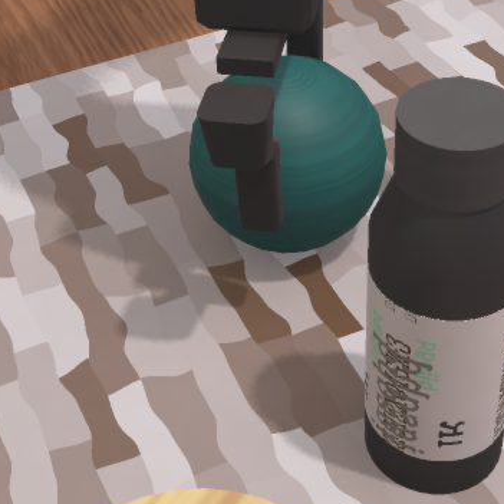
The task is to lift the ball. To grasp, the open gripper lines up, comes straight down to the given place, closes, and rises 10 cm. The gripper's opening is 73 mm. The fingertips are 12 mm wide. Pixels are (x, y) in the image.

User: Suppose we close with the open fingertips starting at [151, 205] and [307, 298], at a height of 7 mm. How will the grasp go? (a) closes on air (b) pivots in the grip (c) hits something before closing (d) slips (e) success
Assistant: d
